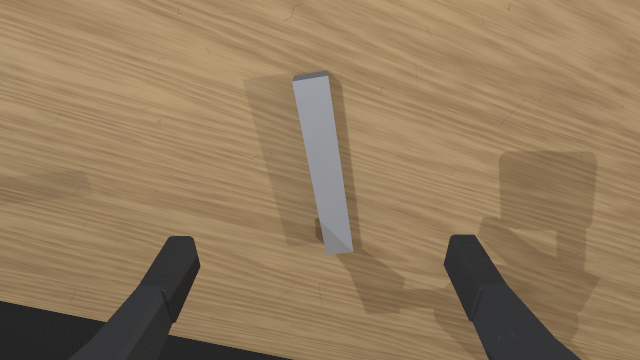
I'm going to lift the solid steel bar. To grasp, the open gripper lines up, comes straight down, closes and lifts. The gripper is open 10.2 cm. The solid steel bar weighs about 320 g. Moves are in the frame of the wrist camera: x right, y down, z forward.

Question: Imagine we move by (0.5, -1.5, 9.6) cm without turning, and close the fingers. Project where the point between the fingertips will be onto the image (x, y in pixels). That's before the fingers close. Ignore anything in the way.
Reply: (328, 200)

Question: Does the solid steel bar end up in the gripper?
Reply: Yes
